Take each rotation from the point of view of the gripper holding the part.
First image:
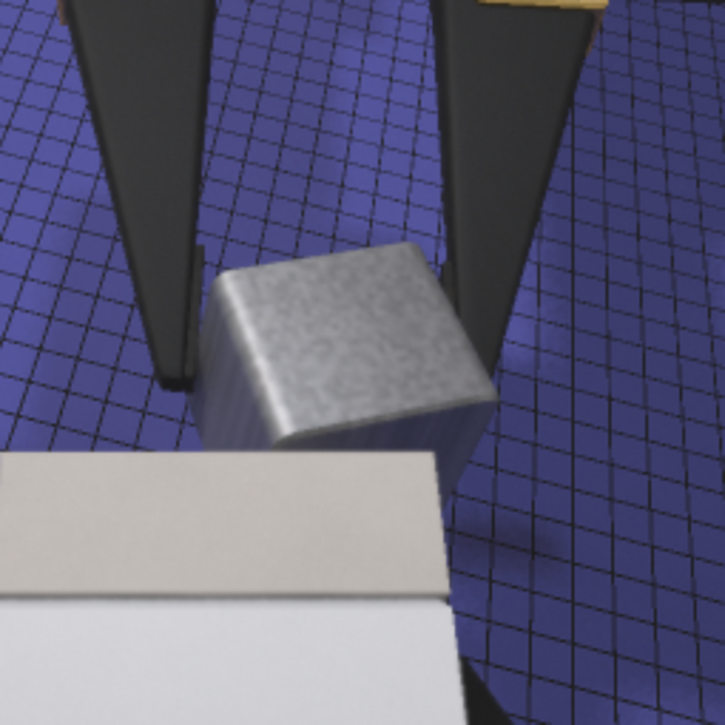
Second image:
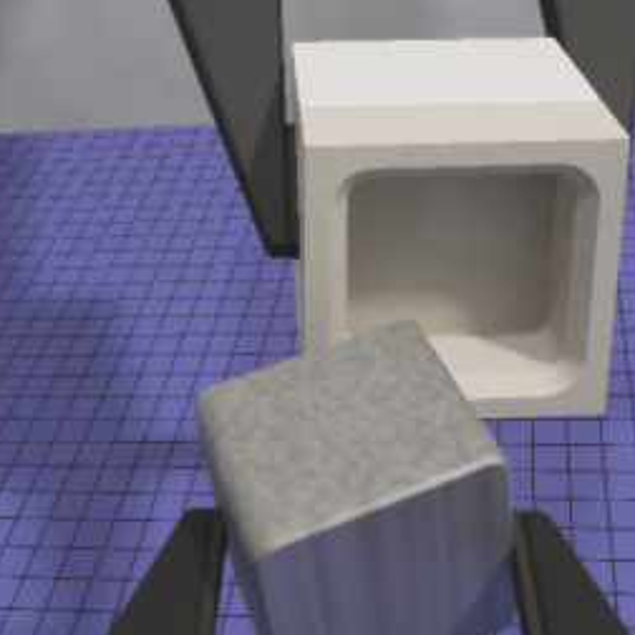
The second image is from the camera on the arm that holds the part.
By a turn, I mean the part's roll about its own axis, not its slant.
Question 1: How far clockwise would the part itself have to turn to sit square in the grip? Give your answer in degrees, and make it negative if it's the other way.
7
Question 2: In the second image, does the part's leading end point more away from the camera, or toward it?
away
